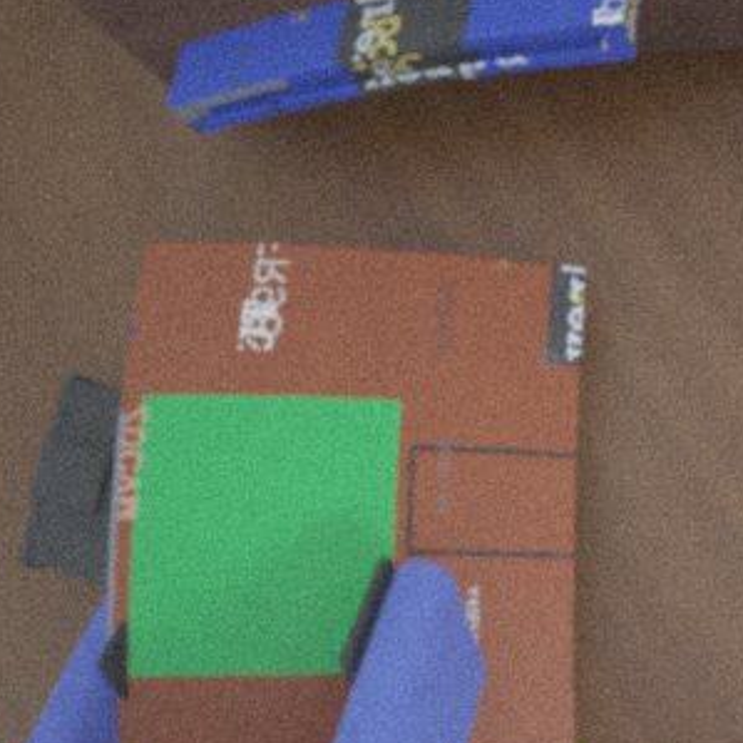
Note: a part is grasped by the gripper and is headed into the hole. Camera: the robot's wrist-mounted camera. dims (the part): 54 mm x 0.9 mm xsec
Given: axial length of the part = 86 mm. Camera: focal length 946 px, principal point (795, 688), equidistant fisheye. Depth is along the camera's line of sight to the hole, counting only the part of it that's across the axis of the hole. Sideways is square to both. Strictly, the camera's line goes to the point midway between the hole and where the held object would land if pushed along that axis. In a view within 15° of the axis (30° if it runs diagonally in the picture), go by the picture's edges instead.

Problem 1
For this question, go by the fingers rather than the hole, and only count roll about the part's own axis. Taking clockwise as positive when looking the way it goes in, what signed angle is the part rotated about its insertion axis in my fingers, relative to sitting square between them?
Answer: 27°
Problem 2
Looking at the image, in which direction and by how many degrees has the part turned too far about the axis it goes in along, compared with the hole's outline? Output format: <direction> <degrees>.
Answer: clockwise 28
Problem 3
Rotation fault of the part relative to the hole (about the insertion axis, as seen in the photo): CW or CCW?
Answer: CW
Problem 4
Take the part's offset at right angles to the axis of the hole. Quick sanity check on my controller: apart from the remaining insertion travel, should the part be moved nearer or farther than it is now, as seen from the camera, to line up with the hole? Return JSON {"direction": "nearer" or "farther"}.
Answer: {"direction": "nearer"}
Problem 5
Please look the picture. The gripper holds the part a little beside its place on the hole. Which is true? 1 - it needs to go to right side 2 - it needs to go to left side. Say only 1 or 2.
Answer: 2
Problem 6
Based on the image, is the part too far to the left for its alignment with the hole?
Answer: No
